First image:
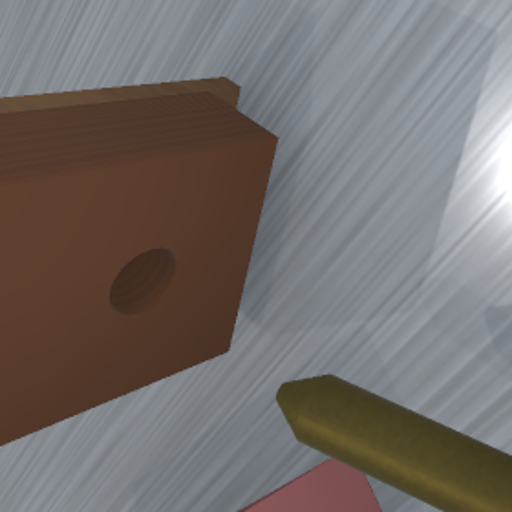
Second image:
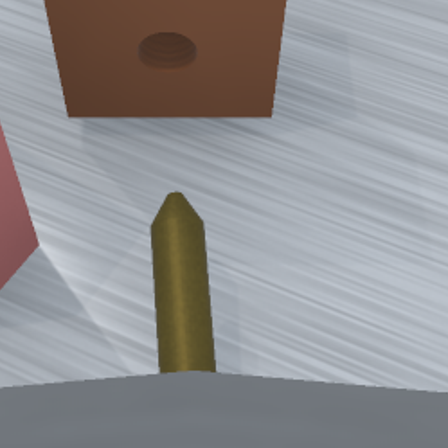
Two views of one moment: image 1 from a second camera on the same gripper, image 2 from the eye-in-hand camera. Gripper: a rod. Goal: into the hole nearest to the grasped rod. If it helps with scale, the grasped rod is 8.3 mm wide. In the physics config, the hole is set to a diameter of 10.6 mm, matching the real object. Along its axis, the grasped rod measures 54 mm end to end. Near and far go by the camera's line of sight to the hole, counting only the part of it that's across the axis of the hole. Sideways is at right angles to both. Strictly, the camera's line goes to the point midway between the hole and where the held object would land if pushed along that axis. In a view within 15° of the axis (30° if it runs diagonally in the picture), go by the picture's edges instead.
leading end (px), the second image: [174, 194]

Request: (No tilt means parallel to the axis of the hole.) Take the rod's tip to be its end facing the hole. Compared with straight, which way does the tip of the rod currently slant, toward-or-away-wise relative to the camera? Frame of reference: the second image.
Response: Toward the camera

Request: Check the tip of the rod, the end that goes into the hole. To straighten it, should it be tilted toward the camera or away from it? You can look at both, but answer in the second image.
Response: Away from it
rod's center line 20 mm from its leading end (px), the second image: [184, 322]
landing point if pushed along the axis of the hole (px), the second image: [177, 52]
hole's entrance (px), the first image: [145, 281]
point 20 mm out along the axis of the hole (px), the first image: [232, 360]
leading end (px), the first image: [281, 391]

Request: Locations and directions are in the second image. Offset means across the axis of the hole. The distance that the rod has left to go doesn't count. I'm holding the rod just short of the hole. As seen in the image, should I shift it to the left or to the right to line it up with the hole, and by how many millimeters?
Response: To the left, 1.7 mm

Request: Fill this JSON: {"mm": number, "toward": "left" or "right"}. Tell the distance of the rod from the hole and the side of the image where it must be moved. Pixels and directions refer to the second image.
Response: {"mm": 1.7, "toward": "left"}
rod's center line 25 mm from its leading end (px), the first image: [463, 476]

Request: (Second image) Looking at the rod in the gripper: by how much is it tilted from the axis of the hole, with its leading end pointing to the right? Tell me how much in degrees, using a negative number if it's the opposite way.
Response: -4.9

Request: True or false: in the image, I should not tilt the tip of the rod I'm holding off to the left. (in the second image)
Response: True
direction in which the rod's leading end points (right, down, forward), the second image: [-0.08, -0.94, 0.32]
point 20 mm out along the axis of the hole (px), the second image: [165, 145]
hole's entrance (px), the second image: [167, 52]
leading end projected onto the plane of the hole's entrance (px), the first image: [147, 271]
